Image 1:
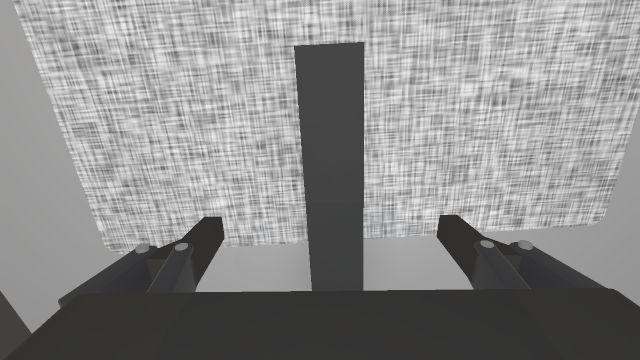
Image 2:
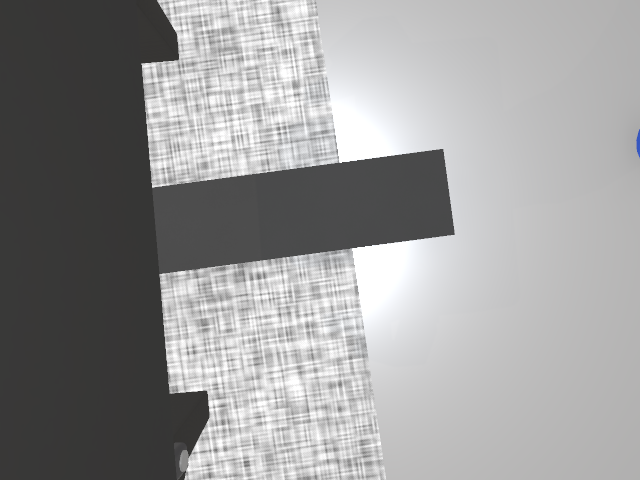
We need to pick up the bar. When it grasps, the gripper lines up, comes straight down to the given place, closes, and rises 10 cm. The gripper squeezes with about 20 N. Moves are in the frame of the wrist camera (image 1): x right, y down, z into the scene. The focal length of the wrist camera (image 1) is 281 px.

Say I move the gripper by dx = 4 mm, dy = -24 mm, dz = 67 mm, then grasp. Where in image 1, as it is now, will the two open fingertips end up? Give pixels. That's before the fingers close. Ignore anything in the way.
[259, 179] and [405, 178]

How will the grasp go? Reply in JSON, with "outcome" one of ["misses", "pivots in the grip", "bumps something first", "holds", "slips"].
{"outcome": "holds"}

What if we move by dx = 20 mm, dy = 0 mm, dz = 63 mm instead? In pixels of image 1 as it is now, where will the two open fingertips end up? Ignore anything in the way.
[280, 213] and [429, 211]

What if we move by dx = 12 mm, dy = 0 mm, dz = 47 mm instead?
[265, 215] and [425, 214]

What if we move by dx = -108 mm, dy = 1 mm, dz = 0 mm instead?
[6, 229] and [222, 227]

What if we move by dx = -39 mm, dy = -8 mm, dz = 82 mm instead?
[210, 200] and [345, 199]
